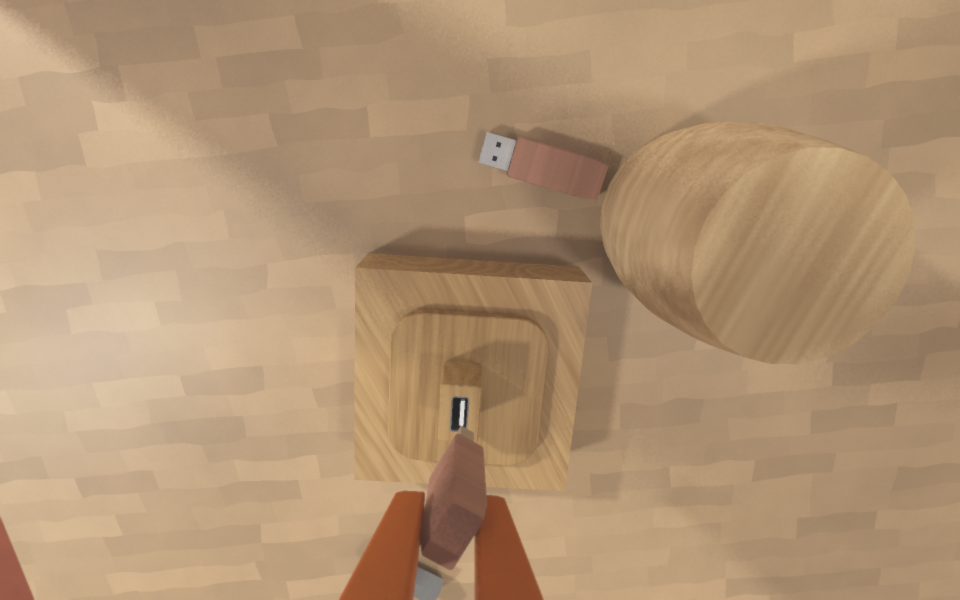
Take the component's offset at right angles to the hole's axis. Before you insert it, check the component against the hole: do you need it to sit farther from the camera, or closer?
Farther

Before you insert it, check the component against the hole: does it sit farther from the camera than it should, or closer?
Closer

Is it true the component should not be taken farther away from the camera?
No

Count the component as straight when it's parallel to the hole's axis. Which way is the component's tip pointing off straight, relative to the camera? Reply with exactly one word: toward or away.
away

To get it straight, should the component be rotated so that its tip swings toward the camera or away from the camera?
Toward the camera

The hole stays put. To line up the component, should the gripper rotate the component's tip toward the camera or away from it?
Rotate the tip 9° toward the camera.

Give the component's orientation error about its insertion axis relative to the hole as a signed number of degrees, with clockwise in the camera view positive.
27°

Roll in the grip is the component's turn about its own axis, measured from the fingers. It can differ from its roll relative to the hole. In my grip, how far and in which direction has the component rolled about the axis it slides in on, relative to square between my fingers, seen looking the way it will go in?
27° clockwise
